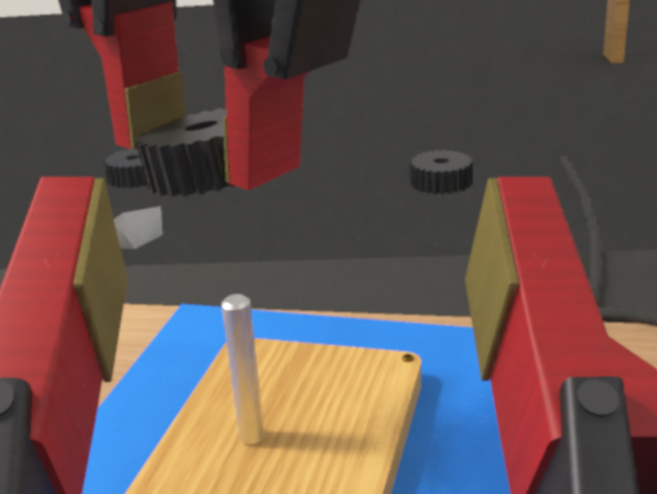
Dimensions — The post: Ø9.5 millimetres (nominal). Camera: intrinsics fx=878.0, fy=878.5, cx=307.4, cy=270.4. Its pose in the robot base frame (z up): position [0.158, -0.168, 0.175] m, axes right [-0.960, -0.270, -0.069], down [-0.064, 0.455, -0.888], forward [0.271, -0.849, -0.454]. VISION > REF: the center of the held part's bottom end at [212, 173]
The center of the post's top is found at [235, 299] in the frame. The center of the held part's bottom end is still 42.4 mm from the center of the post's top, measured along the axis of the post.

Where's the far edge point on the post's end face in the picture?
[234, 294]

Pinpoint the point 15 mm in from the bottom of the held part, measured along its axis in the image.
[201, 126]

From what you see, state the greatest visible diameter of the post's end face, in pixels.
21 px

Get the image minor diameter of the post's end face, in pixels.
10 px

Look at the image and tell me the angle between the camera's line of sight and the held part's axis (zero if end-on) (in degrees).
75°

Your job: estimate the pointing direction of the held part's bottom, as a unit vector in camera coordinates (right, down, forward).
[0.19, 0.90, 0.39]

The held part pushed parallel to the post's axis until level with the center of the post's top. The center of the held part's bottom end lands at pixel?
[227, 292]

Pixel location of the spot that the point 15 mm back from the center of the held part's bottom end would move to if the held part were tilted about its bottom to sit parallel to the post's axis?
[206, 127]

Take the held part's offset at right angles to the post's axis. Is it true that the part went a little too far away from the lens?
Yes

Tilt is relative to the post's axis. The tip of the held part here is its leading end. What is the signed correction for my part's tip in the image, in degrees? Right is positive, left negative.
-6°

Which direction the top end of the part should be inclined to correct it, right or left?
It should be inclined to the right.

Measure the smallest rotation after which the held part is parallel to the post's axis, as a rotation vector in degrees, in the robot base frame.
[-2, -8, 0]

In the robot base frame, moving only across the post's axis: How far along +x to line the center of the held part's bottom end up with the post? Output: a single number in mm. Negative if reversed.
-4.3

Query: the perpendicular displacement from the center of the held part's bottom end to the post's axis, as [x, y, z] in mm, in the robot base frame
[-4.3, 4.3, 0.0]

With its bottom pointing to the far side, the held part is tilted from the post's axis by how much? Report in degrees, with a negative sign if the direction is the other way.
-5

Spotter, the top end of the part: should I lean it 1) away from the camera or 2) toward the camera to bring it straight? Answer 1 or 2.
2

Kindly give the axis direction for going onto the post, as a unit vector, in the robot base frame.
[0.00, 0.00, -1.00]

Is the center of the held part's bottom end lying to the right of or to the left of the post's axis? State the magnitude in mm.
Left, 2.2 mm

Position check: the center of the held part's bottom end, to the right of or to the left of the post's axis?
Left

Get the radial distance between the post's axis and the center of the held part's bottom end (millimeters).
6.0 mm
